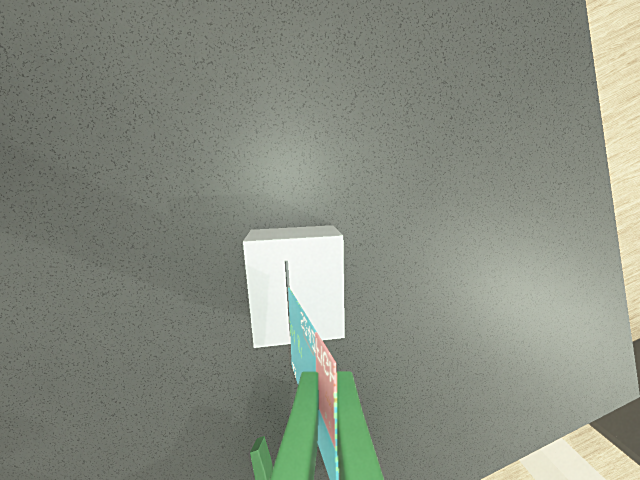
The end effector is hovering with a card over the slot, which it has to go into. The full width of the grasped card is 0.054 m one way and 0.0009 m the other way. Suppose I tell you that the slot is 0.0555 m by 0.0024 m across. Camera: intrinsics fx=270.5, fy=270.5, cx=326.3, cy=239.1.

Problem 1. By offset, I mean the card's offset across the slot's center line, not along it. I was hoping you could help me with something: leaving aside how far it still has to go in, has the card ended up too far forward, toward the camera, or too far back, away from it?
back
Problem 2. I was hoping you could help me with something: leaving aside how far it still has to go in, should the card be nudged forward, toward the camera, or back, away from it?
forward
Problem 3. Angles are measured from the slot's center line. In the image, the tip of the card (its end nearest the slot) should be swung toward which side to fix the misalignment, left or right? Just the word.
right
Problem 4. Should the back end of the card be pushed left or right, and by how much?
Left, 10°
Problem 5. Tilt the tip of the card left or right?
Right
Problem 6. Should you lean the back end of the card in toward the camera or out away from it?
away
